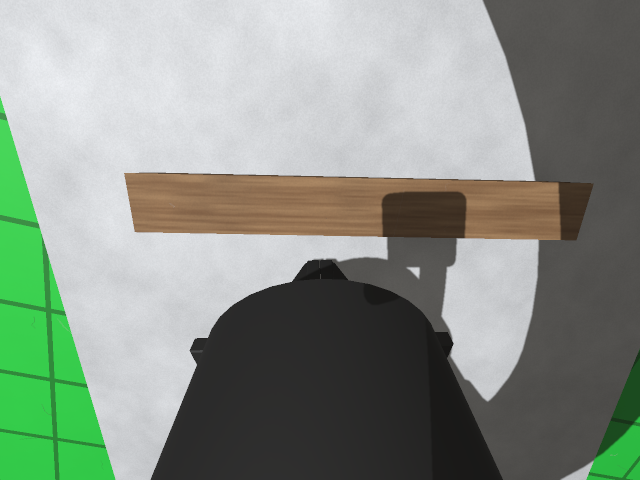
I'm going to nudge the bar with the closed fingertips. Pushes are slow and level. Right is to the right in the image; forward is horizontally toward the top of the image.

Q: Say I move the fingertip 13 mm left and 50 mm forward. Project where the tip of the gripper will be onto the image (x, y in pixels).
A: (293, 174)

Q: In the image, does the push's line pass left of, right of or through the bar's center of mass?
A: Left of it

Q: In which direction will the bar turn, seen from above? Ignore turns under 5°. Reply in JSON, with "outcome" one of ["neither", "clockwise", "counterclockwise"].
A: {"outcome": "clockwise"}
